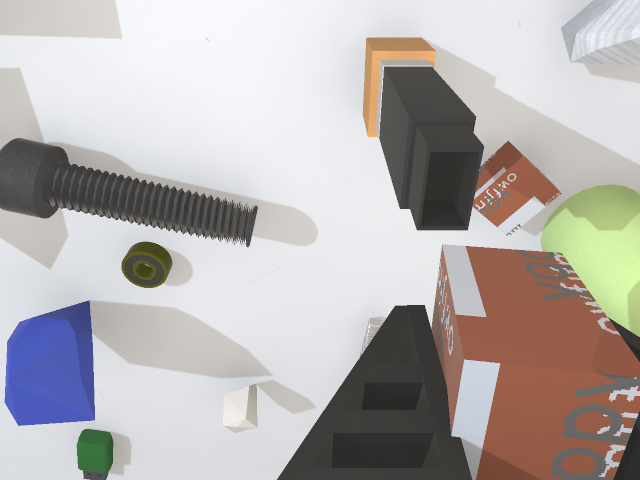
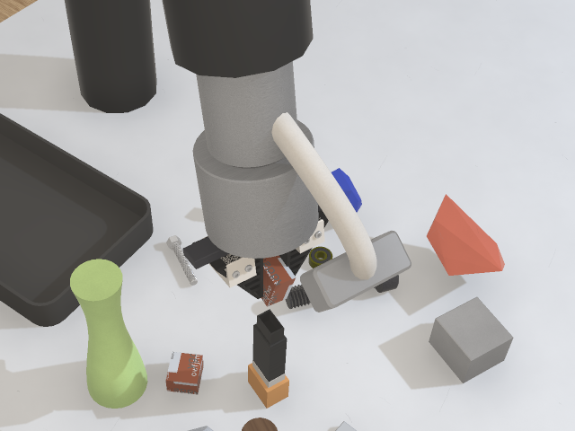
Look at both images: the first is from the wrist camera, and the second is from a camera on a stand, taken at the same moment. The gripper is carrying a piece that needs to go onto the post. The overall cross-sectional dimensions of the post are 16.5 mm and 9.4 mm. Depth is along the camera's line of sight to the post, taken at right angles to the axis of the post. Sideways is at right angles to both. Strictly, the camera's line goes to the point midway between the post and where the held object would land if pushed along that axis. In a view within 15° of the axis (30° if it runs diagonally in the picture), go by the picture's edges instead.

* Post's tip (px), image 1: (448, 190)
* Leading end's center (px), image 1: (487, 319)
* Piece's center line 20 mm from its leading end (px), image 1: (522, 440)
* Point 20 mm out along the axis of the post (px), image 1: (481, 254)
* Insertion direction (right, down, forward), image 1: [0.00, -0.53, 0.85]
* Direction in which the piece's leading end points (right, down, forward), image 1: [0.15, -0.41, 0.90]
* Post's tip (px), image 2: (270, 321)
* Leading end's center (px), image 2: (267, 289)
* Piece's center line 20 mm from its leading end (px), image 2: (275, 270)
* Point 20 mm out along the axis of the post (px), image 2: (271, 302)
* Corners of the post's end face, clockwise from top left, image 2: (256, 315), (269, 308), (284, 328), (271, 334)
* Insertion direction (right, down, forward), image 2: [-0.04, 0.65, 0.76]
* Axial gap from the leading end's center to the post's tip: 27 mm
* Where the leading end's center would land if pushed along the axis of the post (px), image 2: (266, 315)
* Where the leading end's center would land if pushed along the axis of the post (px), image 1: (441, 216)

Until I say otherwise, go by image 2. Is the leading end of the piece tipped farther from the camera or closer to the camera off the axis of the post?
Farther

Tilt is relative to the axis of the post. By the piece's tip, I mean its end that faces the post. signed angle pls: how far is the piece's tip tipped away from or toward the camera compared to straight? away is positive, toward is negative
+2°

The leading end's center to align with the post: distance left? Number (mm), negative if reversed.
-2

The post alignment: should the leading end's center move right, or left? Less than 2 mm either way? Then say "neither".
Right

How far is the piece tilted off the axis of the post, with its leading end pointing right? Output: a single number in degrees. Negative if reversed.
-12

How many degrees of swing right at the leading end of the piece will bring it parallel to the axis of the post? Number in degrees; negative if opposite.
12

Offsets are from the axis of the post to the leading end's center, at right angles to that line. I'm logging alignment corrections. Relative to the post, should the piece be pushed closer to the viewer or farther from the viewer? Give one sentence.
It should be pushed closer to the viewer.

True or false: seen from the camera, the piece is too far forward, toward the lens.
False

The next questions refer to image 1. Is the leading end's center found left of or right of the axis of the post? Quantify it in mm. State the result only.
Left, 3 mm

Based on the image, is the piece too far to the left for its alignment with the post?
Yes
